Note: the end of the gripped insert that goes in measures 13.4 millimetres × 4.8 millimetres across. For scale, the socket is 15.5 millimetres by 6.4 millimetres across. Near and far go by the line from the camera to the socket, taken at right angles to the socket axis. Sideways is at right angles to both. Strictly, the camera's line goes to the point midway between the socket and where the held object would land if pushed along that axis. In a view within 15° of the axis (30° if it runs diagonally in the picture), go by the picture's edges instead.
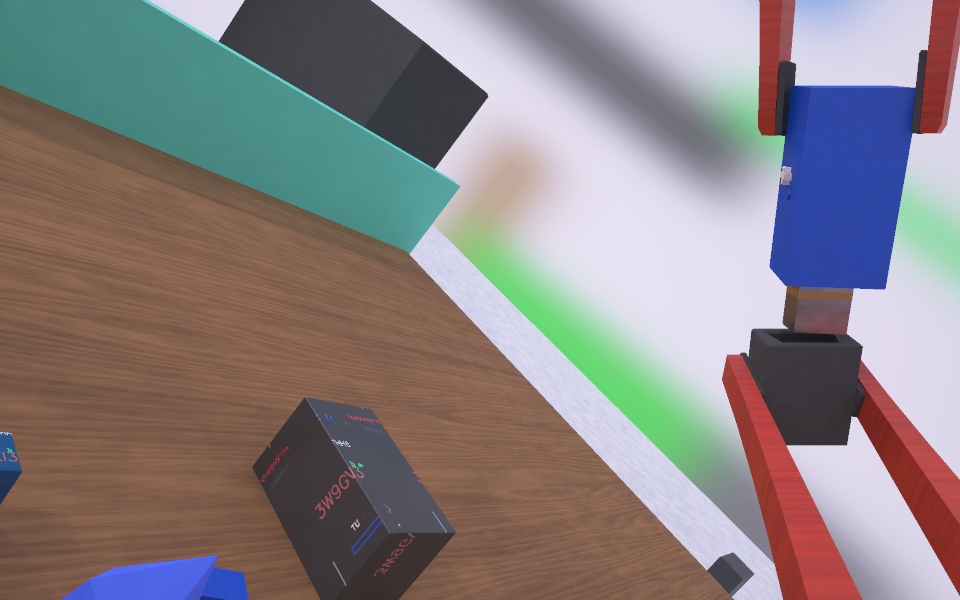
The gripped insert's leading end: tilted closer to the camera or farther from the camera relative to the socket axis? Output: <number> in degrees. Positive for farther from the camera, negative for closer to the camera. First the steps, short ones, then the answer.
If it were straight, the gripped insert would be seen about 72° from end-on
It's seen about 72° from end-on
Its back end leans 72 - 72 = 0°
So: 0

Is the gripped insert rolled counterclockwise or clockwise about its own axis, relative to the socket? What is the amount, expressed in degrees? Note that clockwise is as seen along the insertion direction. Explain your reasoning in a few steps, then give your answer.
Across its leading end, its midline runs from [786, 328] to [847, 331]
Matched to the socket, that would run from [787, 330] to [845, 330]
So it's rolled about 7° clockwise
So: clockwise, 7°
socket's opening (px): [805, 336]
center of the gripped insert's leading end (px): [816, 330]
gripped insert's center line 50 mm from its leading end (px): [851, 92]
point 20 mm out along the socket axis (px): [817, 247]
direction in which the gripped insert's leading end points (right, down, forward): [0.00, 0.95, 0.31]
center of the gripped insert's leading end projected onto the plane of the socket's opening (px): [815, 335]
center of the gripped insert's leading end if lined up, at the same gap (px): [806, 330]
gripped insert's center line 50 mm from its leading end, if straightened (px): [849, 92]
